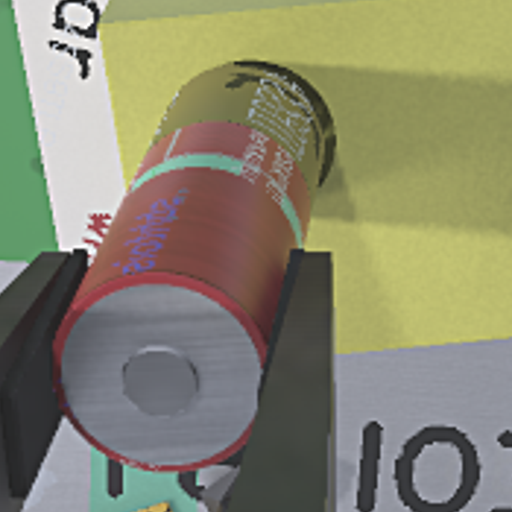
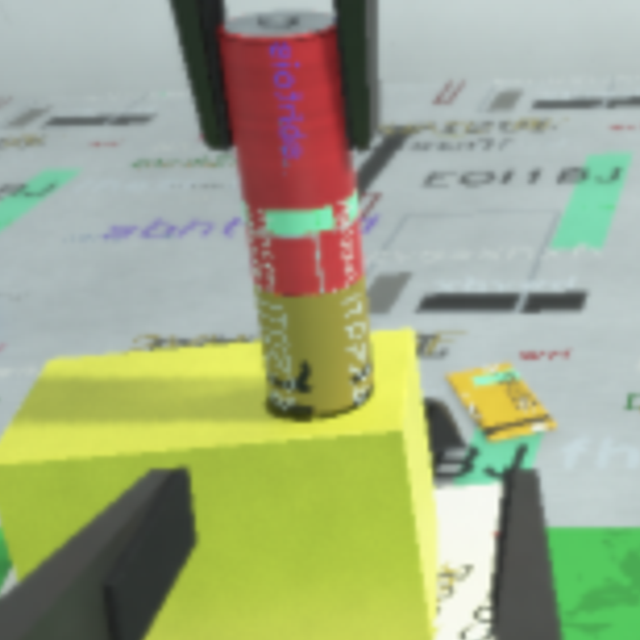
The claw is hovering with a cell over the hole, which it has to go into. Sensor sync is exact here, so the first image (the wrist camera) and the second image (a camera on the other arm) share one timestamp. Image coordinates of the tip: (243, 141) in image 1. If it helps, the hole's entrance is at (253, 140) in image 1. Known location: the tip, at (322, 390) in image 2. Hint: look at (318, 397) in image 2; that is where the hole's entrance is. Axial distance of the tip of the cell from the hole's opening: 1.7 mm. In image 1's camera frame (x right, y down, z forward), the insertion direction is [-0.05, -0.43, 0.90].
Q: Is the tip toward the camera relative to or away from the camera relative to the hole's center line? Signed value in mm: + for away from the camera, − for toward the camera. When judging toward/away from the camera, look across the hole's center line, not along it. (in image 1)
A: 0

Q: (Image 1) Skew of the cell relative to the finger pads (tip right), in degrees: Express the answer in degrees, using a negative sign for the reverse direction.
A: 0

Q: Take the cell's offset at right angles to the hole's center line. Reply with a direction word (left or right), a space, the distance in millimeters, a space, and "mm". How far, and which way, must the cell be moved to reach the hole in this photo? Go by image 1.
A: right 1 mm

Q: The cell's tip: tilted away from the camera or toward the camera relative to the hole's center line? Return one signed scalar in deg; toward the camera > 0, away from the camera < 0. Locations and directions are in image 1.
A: 0

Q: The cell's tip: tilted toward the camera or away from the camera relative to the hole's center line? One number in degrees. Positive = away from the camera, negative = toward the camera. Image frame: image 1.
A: 0

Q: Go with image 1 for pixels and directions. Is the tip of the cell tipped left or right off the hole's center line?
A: Right

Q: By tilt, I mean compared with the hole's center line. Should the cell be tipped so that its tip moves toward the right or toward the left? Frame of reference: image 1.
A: Its tip should move toward the left.

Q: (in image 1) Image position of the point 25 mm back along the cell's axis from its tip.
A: (219, 209)

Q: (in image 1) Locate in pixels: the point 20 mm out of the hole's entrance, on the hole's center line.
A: (244, 195)

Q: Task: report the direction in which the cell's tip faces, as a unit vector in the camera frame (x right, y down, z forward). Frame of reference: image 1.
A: [0.00, -0.41, 0.91]

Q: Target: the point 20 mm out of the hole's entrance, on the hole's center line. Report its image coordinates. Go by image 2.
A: (302, 302)

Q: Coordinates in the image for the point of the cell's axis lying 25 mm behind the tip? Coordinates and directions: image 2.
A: (308, 270)

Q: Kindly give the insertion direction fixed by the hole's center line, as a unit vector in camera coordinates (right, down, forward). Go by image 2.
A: [0.07, 0.86, 0.51]

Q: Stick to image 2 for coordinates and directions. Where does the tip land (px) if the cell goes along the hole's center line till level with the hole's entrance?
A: (323, 398)

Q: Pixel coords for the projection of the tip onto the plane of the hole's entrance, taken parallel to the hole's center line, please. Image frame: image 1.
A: (244, 137)

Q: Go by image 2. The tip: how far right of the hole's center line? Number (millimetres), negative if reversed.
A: 1

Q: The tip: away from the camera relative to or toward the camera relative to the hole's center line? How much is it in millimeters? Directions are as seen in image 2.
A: 1 mm toward

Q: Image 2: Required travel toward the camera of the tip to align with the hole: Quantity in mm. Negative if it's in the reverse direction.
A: -1
